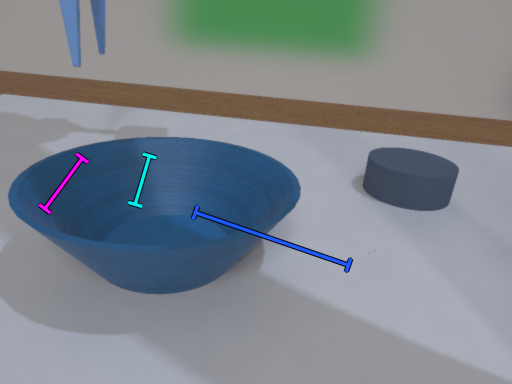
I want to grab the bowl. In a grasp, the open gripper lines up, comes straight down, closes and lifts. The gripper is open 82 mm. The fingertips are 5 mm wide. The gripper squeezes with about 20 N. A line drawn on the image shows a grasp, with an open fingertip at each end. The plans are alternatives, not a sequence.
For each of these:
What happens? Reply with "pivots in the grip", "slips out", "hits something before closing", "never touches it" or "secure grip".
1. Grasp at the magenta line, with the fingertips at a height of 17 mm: hits something before closing
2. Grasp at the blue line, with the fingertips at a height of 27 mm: pivots in the grip
